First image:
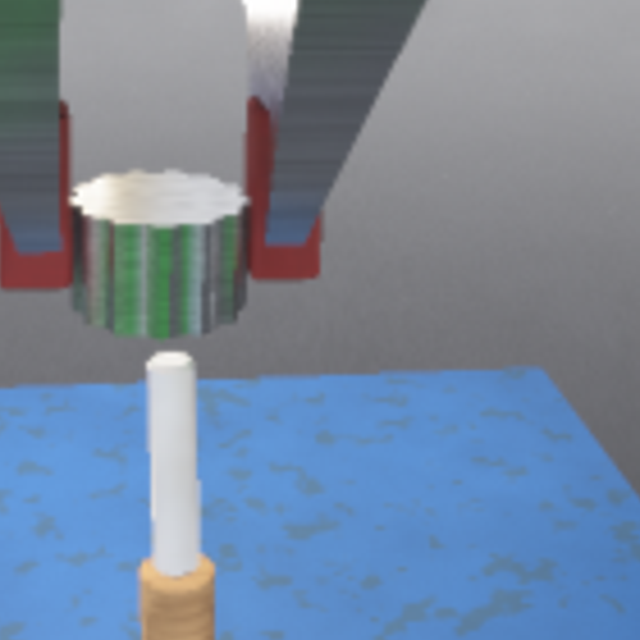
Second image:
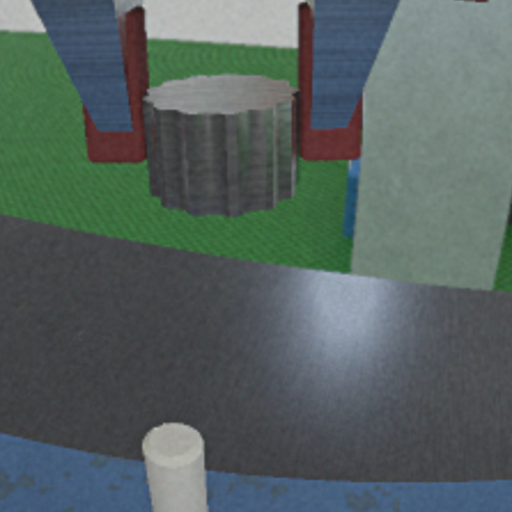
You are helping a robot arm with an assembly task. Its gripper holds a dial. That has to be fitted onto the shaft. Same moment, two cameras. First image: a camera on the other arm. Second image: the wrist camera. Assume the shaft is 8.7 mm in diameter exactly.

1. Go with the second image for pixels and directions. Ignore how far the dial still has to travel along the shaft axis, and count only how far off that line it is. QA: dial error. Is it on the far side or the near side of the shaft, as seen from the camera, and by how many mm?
Far side, 35.0 mm
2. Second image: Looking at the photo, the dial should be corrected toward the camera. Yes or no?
Yes
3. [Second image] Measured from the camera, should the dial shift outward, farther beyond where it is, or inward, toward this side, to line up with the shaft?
Inward
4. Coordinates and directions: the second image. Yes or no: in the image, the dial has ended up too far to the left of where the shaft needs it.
No
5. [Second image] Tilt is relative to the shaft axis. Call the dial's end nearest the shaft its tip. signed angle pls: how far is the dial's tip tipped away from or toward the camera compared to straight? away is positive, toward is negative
-2.6°
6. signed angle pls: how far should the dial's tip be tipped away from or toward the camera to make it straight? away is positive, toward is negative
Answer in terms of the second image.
+2.6°
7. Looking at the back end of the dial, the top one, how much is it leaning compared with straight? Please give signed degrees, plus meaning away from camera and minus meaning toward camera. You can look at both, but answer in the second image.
+2.6°
